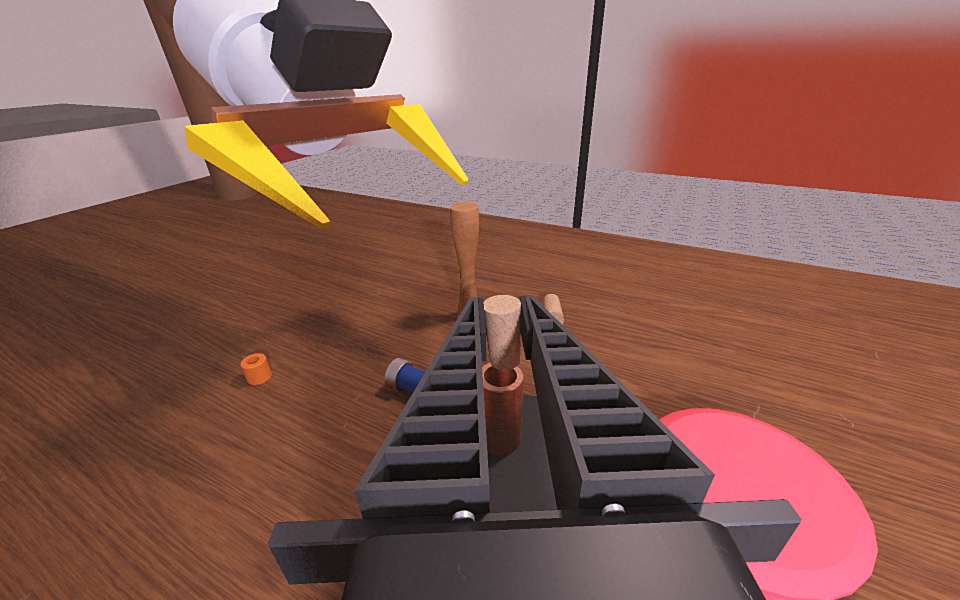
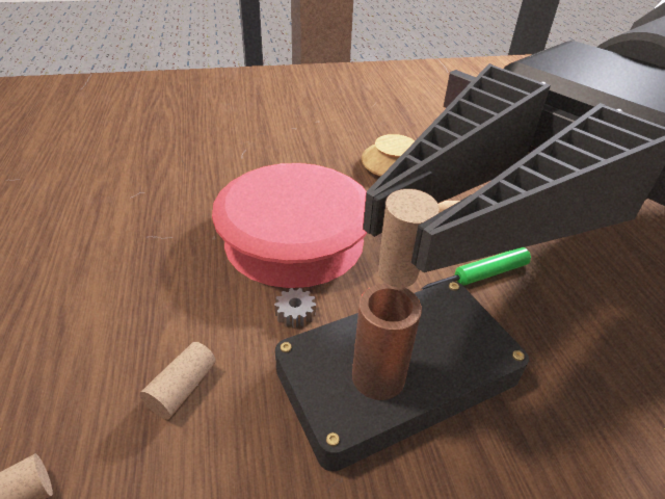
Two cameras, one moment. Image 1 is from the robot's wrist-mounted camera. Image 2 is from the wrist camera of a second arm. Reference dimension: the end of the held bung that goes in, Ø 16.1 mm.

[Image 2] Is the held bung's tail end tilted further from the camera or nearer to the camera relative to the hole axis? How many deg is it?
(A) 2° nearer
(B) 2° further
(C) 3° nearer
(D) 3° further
C

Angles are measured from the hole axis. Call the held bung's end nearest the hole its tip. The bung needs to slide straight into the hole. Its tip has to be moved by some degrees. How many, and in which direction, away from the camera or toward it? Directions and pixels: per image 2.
3 degrees, toward the camera.

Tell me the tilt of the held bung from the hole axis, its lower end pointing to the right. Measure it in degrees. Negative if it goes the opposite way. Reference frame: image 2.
-2

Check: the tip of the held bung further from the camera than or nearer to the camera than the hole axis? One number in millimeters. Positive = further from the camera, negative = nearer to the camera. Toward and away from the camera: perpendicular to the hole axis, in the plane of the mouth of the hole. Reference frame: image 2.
4

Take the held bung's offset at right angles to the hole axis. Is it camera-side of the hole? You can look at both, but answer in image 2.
No.
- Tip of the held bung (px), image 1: (505, 360)
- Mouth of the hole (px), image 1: (500, 375)
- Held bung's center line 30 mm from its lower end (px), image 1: (501, 308)
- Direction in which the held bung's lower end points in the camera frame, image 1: [0.08, 0.86, 0.50]
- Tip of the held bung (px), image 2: (398, 272)
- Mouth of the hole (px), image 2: (390, 304)
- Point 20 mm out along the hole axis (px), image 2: (396, 266)
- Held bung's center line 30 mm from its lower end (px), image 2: (411, 210)
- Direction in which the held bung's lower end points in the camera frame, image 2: [-0.05, 0.71, 0.70]
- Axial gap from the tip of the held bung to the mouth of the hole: 13 mm
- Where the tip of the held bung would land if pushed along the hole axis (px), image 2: (393, 296)
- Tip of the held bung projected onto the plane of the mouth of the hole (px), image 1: (504, 380)

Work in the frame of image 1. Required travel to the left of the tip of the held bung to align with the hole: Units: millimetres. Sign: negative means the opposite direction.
2

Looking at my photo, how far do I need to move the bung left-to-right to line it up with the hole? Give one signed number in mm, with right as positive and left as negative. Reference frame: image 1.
-2 mm
